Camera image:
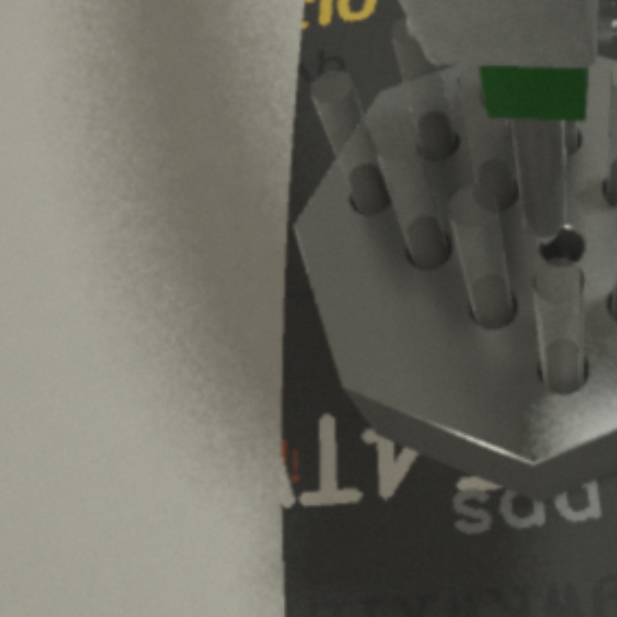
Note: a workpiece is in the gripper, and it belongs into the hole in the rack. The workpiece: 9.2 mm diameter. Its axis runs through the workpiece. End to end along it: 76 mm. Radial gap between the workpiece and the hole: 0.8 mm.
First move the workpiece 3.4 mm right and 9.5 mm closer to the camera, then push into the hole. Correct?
No. That move goes the wrong way. Move the workpiece 3.4 mm right and 9.5 mm farther from the camera. Then slide it straight in.

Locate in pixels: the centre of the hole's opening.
(561, 245)

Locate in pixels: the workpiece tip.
(546, 239)

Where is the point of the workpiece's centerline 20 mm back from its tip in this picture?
(542, 185)

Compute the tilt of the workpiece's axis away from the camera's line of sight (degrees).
31

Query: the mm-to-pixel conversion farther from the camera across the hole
3.6

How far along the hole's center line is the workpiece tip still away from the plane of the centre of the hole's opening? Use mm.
19.2 mm

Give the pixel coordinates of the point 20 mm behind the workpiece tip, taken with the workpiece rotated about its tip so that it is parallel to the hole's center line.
(542, 185)

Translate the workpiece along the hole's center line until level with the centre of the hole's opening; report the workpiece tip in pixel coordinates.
(549, 281)
